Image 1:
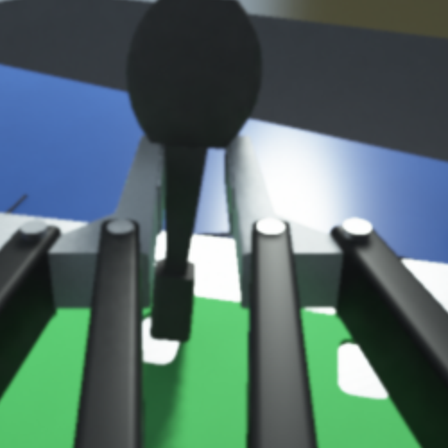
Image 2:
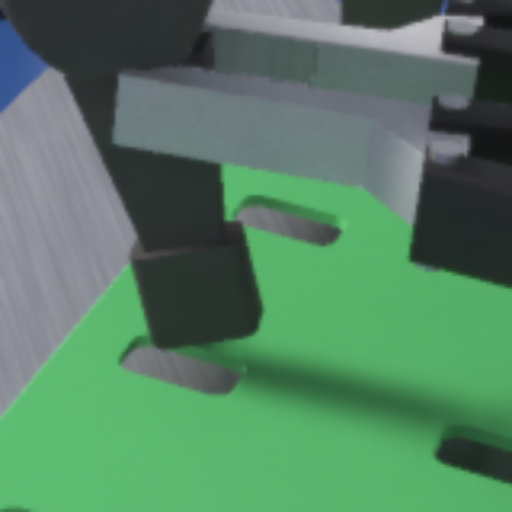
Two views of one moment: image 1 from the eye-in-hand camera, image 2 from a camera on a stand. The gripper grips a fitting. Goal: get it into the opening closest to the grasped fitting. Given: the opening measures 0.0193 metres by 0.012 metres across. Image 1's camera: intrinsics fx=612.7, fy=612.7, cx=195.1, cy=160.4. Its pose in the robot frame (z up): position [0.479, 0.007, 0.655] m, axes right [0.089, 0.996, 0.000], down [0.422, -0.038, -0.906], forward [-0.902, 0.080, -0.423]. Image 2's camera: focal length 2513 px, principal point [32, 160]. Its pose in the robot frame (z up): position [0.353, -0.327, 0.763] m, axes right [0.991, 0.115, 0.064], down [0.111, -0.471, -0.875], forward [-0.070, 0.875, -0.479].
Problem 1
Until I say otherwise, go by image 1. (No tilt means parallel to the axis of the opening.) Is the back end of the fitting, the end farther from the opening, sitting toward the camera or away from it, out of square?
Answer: Away from it
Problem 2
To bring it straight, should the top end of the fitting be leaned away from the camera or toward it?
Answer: Lean it 19.4 degrees toward the camera.
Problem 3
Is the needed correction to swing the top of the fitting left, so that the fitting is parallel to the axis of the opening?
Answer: Yes
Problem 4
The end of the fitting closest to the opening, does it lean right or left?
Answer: It leans left.
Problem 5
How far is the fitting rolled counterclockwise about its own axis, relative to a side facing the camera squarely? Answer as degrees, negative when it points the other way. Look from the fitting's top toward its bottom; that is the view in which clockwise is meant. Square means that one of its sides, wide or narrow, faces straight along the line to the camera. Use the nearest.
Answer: 0.5
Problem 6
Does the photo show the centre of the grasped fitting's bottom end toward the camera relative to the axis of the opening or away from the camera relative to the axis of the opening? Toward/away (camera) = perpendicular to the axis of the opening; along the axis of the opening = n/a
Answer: Toward
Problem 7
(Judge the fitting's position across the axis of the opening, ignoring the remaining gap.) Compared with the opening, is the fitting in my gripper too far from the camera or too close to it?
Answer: It's too close to the camera.
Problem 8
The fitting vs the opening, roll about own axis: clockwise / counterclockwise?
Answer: Counterclockwise
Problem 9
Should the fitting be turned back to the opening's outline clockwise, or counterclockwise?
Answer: clockwise
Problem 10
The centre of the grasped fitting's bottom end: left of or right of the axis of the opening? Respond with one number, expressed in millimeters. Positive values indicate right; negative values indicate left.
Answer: 3.3
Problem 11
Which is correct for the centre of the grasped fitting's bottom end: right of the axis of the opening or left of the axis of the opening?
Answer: Right
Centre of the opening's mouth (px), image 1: [157, 335]
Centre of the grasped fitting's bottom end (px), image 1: [170, 329]
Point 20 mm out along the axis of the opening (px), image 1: [155, 272]
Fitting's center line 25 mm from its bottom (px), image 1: [179, 232]
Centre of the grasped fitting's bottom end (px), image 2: [208, 330]
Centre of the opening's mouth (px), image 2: [182, 364]
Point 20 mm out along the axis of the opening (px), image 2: [194, 256]
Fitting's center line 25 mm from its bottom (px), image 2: [172, 187]
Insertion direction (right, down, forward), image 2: [-0.06, 0.88, 0.48]
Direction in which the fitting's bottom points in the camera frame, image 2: [0.25, 0.91, 0.32]
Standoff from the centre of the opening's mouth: 4.9 mm
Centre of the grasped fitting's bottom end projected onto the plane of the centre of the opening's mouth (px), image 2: [205, 356]
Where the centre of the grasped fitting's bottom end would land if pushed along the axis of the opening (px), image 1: [170, 344]
